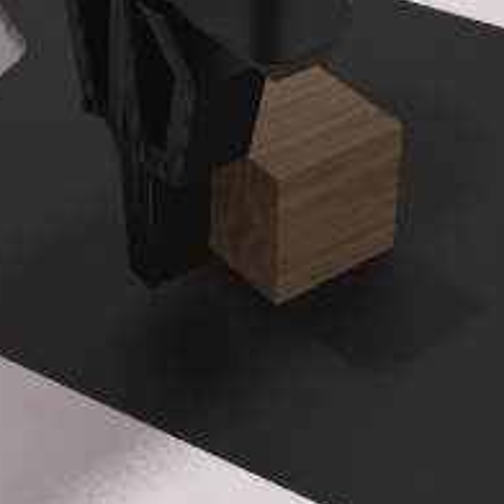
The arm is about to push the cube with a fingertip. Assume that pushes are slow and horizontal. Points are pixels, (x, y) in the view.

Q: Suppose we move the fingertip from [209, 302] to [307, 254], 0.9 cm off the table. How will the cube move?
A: It slides, and turns counterclockwise by about 15° (seen from above).
